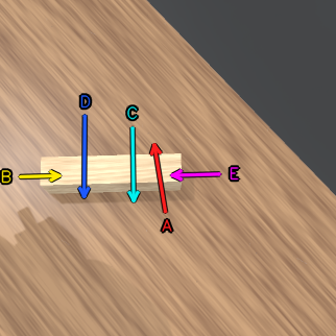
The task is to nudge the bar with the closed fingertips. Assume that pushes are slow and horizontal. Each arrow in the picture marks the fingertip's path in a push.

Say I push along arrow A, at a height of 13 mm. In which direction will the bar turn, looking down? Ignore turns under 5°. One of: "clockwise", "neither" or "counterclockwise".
counterclockwise
